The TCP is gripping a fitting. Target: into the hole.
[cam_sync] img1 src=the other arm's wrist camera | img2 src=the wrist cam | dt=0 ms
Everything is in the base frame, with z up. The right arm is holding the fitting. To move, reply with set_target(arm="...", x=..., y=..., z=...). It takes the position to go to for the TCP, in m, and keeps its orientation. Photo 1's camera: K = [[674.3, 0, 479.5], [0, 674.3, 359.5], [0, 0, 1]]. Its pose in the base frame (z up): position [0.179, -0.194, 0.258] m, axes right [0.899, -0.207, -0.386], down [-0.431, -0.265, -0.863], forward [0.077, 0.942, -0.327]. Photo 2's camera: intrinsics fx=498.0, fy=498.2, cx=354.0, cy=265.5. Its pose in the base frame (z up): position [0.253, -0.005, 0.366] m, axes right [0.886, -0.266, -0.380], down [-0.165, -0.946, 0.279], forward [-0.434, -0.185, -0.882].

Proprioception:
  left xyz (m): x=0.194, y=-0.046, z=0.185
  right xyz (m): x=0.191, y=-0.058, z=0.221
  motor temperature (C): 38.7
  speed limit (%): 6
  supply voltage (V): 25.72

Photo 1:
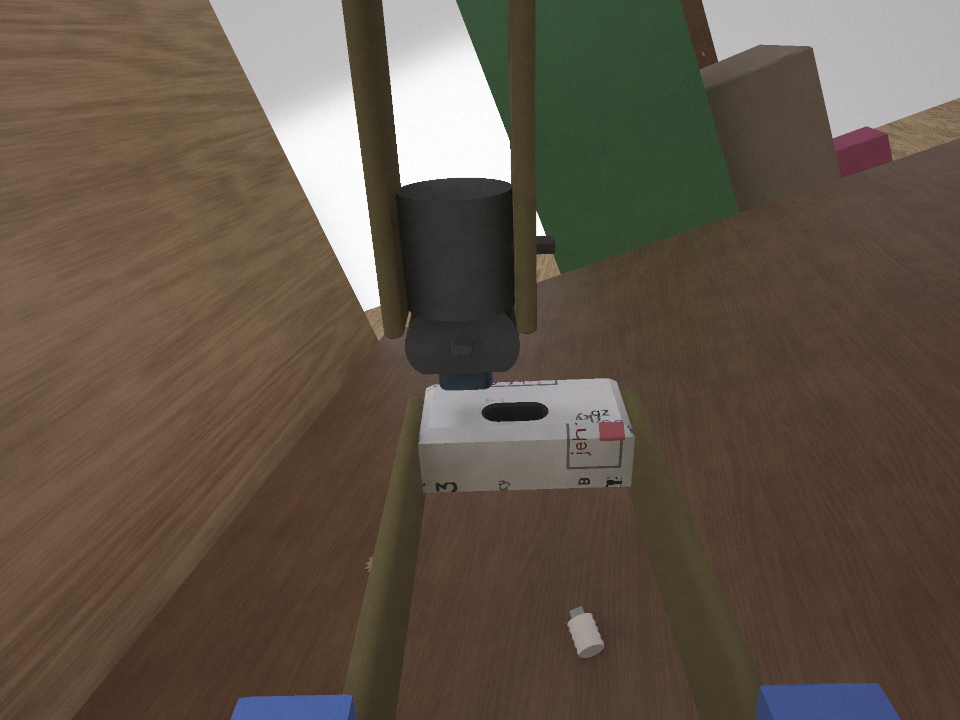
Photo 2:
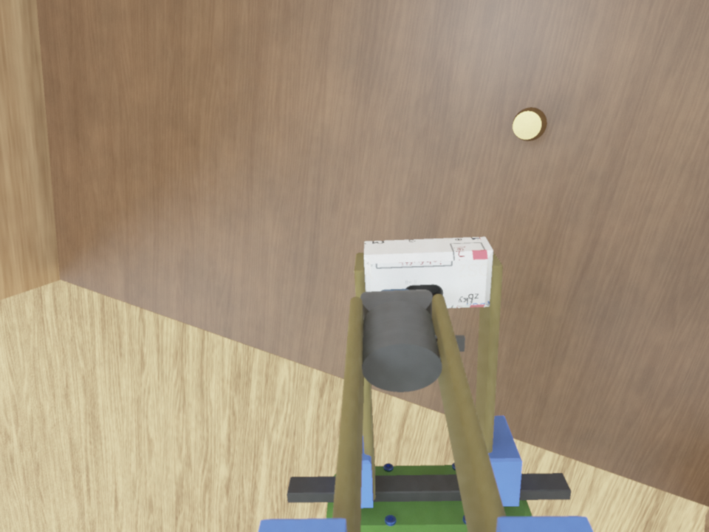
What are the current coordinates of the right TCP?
x=0.191, y=-0.058, z=0.221
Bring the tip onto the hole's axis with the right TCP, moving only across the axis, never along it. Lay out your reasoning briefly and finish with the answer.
Now at x=0.191, y=-0.058, z=0.221
Move by x=0.009, y=-0.005, z=-0.004
x: 0.191 + 0.009 = 0.200
y: -0.058 - 0.005 = -0.063
z: 0.221 - 0.004 = 0.217
=> set_target(arm="right", x=0.200, y=-0.063, z=0.217)
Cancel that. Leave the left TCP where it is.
set_target(arm="left", x=0.194, y=-0.046, z=0.185)
